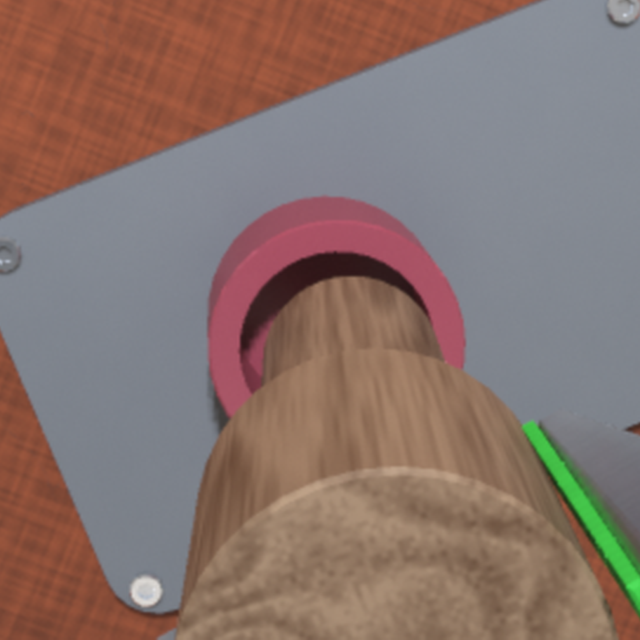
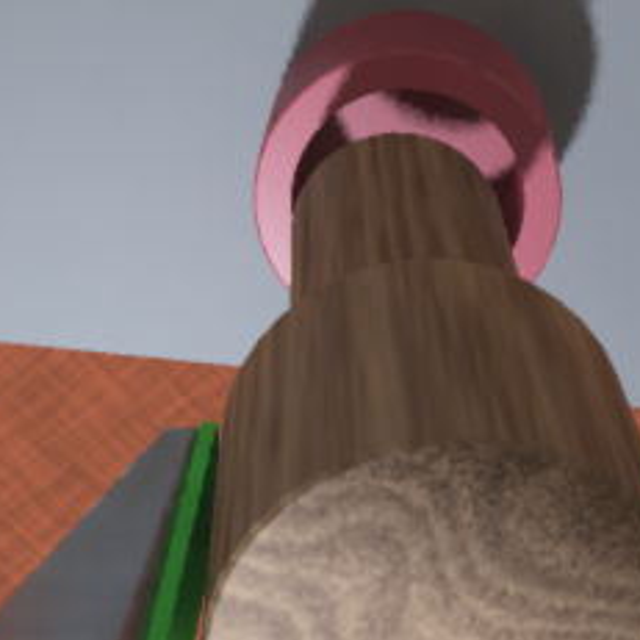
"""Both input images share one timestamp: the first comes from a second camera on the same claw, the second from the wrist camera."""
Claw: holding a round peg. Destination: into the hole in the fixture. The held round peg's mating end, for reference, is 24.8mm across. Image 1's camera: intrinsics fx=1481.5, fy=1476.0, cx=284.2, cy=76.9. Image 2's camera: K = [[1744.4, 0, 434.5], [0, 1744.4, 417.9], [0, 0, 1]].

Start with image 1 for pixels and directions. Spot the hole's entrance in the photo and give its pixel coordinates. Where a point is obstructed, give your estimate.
[337, 347]
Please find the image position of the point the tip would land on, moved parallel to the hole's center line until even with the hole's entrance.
[344, 342]
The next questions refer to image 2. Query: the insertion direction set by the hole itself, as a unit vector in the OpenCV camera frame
[-0.01, -0.44, 0.90]
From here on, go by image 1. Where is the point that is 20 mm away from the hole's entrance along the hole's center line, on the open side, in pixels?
[350, 387]
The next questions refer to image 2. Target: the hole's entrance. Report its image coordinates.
[407, 204]
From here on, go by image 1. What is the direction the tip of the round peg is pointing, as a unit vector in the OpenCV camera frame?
[0.00, -0.10, 0.99]
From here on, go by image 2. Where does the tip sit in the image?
[396, 230]
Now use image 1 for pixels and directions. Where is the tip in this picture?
[351, 360]
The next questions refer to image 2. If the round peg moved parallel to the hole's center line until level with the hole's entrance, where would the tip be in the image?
[397, 204]
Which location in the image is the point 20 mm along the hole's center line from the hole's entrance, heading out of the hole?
[407, 262]
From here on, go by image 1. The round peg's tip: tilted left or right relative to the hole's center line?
right
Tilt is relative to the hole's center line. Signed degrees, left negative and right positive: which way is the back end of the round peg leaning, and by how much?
-3°
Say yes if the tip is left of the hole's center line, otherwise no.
no
